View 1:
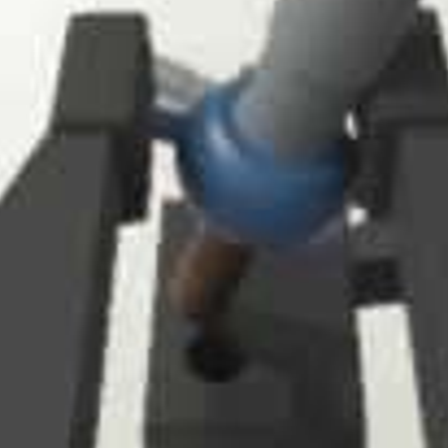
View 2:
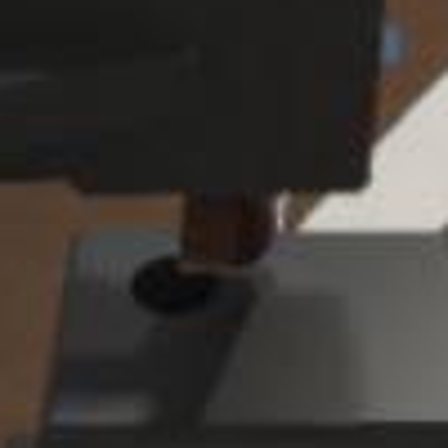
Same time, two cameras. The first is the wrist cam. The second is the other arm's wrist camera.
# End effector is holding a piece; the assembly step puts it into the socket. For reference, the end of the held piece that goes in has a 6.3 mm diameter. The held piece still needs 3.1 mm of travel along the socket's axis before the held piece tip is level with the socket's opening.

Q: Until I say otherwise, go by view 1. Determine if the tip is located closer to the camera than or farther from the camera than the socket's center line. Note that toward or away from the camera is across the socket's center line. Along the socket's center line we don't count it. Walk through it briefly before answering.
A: View 1: tip at (197, 301), socket at (217, 354)
View 2: tip at (231, 233), socket at (174, 284)
Let g be the gap along the axis, d the offset away from view 1's camera, and s the offset to the right in view 1
s ≈ -1.7 mm
In view 1 it looks 5.4 mm out along the axis: 0.55 g + 0.83 d + 0.01 s = 5.4
In view 2 it looks 3.4 mm out along the axis: 0.75 g - 0.01 d - 0.66 s = 3.4
Solving: g = 3.1 mm, d = 4.5 mm
Answer: Farther

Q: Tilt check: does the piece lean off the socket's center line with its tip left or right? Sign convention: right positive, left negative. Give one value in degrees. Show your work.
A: Tip at (197, 301)
30 mm back along its center line: (296, 102)
If it were straight, that would be at (181, 92)
The difference has a component of 113.8 px right
At about 11.36 px/mm, that's 113.8 / 11.36 = 10.0 mm
Its rear end leans asin(10.0 / 30) = 19° that way, so its tip points left
Answer: -19
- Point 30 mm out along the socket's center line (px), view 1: (205, 153)
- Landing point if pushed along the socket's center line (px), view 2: (233, 265)
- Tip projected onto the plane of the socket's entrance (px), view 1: (198, 318)

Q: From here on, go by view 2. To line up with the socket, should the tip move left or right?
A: Left

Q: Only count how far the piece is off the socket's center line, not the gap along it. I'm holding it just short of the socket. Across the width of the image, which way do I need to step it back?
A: To the left.
